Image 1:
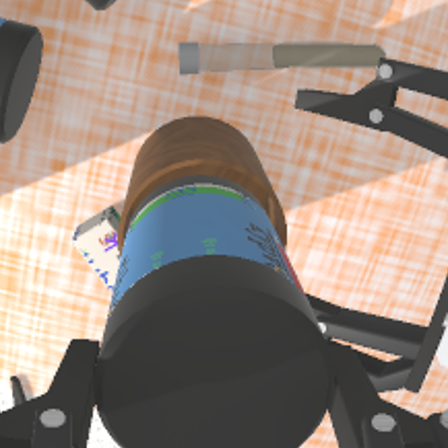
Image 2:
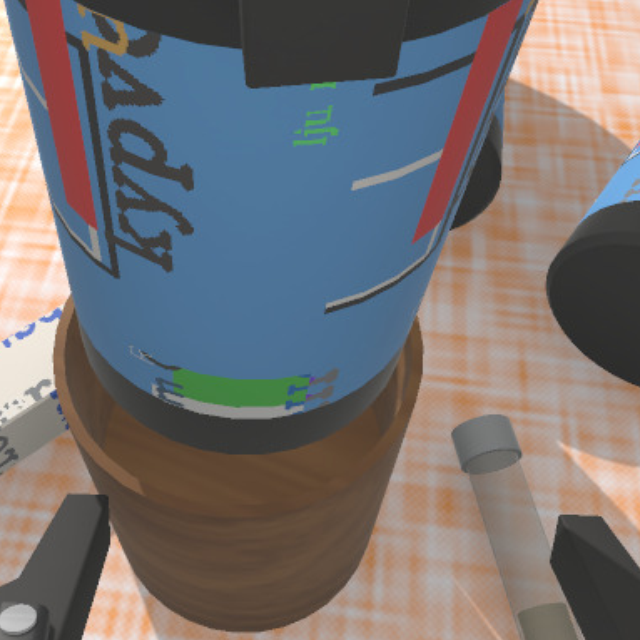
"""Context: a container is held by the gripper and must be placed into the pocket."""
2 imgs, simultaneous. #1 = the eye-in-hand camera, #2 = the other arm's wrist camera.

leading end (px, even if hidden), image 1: [199, 244]
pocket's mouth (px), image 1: [203, 240]
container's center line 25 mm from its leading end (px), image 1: [203, 274]
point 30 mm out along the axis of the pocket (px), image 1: [206, 280]
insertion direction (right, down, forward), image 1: [0.04, -0.34, 0.94]
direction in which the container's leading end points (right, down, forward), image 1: [0.04, -0.28, 0.96]
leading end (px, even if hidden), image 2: [242, 311]
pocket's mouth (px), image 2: [237, 337]
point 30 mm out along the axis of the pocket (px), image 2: [232, 220]
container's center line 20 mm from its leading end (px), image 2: [248, 232]
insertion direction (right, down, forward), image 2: [0.02, 0.58, 0.81]
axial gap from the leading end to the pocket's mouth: 5.6 mm
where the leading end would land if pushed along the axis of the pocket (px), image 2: [243, 330]
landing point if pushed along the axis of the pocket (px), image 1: [199, 238]
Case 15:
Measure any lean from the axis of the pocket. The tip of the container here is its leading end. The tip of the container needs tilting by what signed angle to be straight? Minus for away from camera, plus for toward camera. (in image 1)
+3°
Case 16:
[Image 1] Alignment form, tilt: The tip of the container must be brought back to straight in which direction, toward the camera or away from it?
The tip must be brought back 3° toward the camera.
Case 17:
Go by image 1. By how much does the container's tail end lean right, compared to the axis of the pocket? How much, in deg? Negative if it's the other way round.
1
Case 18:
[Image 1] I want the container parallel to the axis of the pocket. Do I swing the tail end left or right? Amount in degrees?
1° left
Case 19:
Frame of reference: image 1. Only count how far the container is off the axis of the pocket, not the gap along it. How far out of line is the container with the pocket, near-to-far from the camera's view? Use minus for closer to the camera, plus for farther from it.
-1.2 mm
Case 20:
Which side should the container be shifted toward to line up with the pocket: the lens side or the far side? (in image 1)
the far side
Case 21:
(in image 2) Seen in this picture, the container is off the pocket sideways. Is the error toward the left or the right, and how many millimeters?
Toward the right, 1.0 mm
